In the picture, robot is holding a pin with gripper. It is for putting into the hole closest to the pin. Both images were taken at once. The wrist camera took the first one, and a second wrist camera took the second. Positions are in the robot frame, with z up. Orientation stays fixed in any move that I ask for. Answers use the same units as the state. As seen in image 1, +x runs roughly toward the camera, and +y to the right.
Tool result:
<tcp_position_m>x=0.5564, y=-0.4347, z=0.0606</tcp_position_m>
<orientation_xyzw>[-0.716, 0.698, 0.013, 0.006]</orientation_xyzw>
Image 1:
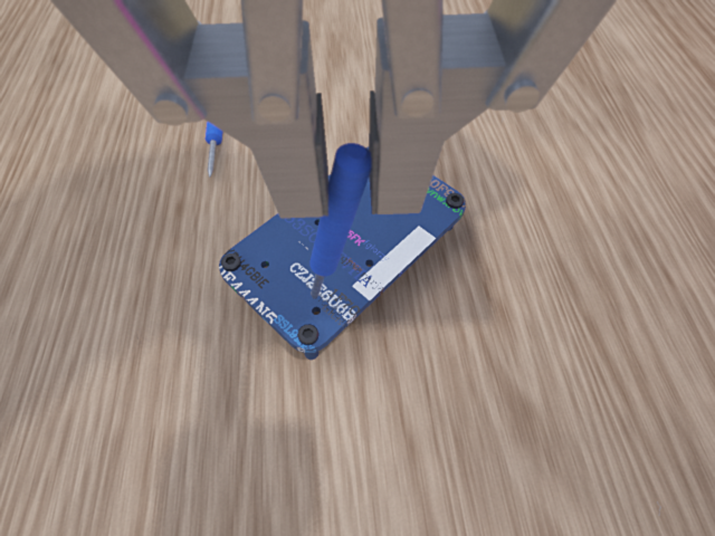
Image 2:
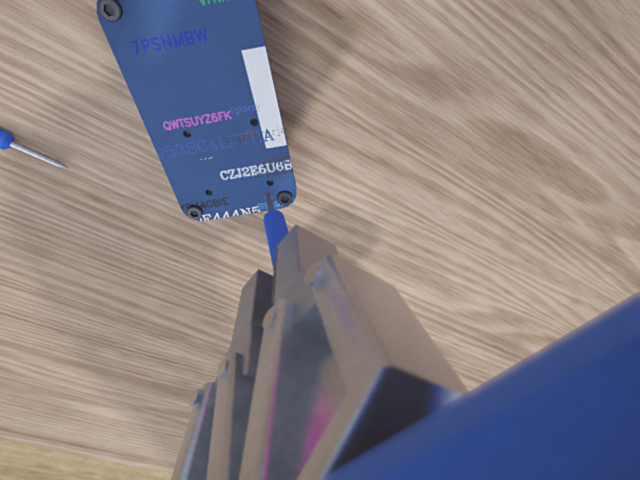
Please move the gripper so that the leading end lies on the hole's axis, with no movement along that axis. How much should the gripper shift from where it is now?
x=0.0007, y=0.0004, z=0.0000
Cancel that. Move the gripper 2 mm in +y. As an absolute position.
x=0.5564, y=-0.4327, z=0.0606
